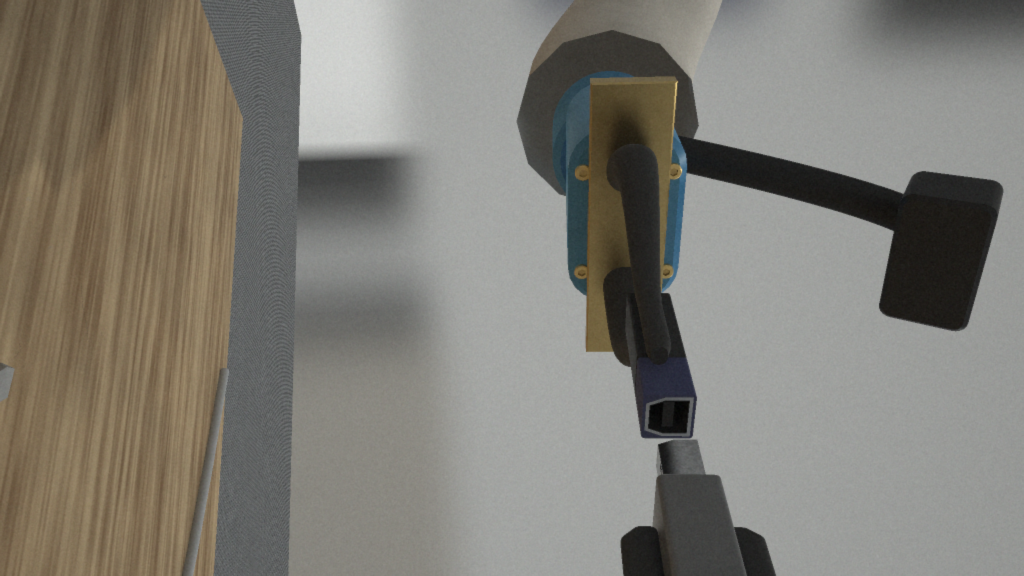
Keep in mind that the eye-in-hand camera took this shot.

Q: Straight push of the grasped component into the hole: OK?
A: Yes. It's lined up and straight, so guide it straight in.
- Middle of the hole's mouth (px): (668, 417)
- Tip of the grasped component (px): (676, 454)
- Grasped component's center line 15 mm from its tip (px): (688, 514)
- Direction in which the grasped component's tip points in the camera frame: [0.05, -0.50, 0.87]
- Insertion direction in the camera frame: [0.05, -0.50, 0.87]
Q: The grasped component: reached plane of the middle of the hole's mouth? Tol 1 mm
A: No
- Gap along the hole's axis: 11.1 mm
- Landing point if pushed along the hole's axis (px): (668, 417)
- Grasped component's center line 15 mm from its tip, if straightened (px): (688, 514)
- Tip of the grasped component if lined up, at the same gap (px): (676, 454)
